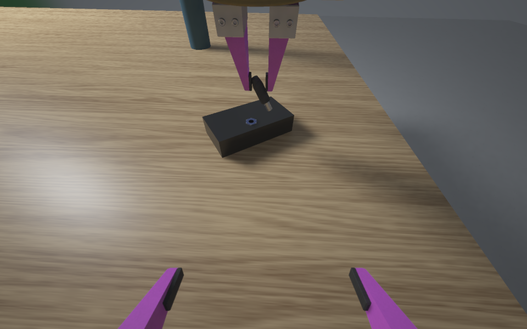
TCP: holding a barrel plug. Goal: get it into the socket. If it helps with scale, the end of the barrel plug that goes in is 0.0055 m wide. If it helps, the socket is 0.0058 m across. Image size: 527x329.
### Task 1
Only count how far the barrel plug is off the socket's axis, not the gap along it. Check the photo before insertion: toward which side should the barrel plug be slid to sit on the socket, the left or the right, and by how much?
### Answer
The left, 19 mm

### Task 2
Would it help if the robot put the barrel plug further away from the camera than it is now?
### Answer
Yes

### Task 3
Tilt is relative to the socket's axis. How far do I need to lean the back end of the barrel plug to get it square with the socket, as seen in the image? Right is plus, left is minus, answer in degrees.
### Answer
25°

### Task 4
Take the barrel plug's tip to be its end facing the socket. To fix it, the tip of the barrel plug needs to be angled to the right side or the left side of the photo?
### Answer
It needs to be angled to the left side.

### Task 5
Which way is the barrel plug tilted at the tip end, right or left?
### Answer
Right
